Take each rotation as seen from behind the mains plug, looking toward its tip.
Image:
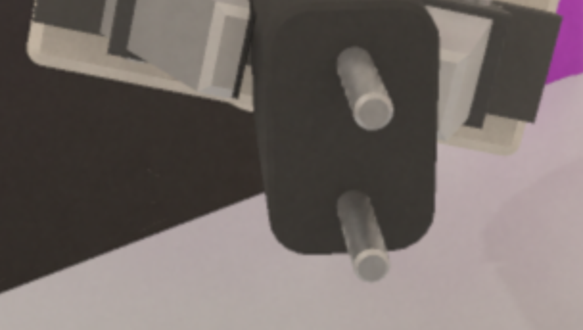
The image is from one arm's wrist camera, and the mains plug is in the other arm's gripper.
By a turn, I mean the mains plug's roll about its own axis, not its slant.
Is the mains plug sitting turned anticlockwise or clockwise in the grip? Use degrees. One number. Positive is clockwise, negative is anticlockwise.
14
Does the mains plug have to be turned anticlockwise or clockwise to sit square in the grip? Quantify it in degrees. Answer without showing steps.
anticlockwise, 14°
